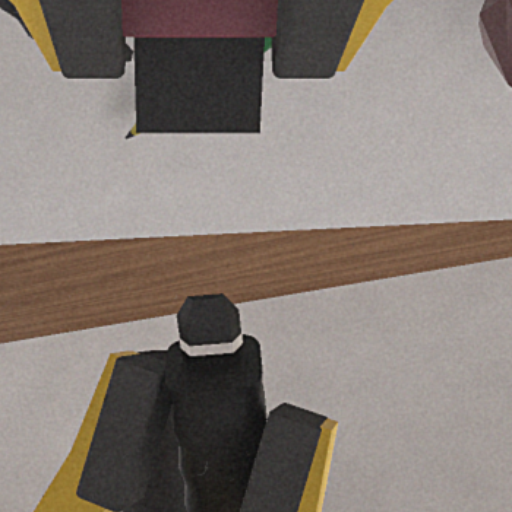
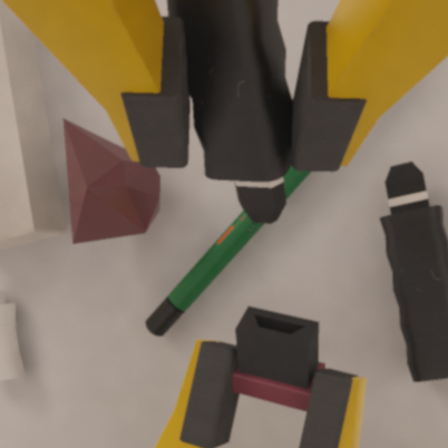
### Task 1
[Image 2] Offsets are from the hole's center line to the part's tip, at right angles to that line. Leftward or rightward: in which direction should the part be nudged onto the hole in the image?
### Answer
Rightward
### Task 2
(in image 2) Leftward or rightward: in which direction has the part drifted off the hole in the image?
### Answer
Leftward
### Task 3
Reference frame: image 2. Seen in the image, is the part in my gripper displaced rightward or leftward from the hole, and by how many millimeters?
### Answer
Leftward, 2 mm
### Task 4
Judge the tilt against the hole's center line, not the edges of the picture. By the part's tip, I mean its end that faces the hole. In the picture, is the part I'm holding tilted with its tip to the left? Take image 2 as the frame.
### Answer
No
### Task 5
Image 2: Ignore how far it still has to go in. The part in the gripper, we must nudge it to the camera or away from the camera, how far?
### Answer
Away from the camera, 1 mm.
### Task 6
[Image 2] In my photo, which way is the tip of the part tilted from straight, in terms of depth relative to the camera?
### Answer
Toward the camera
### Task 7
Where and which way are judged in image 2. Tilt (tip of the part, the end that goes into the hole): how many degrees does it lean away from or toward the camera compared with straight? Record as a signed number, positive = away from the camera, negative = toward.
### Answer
-2°
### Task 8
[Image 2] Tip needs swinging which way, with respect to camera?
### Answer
Away from the camera.
